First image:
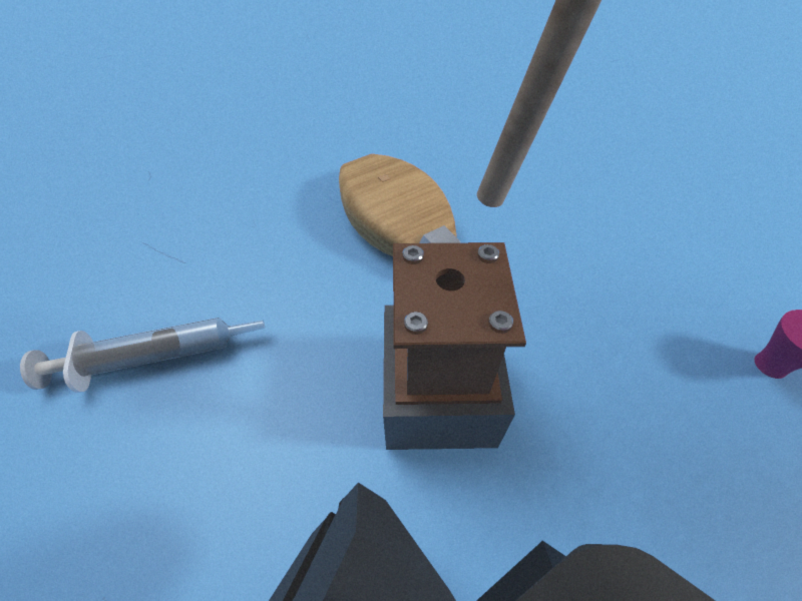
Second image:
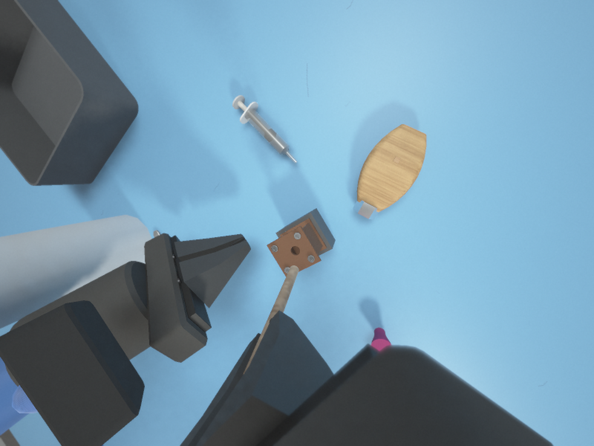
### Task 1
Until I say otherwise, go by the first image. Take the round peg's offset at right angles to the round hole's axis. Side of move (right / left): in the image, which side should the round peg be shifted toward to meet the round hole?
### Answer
Left
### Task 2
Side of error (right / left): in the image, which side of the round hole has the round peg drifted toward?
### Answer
Right
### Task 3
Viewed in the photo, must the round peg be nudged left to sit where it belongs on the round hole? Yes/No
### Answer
Yes
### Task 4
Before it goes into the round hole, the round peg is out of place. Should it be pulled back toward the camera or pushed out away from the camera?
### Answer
Pulled back
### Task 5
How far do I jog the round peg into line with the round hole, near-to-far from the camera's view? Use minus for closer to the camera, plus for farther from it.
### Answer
-4.5 mm
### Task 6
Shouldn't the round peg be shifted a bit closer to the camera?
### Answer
Yes
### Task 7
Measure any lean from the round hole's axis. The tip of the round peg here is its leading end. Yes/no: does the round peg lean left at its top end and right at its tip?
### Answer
no
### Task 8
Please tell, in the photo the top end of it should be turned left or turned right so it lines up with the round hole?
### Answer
left
